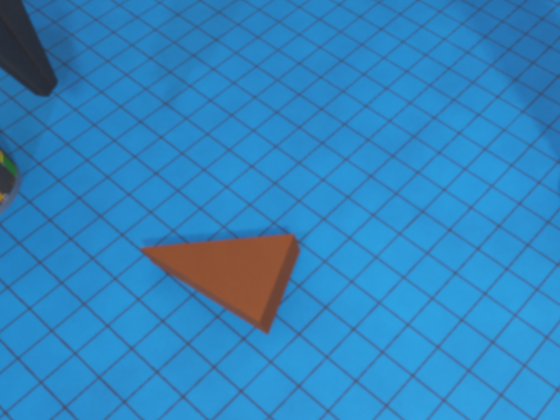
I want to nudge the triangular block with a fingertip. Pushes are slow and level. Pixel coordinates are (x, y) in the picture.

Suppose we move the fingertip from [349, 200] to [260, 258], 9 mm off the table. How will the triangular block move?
It slides, and turns clockwise by about 20° (seen from above).
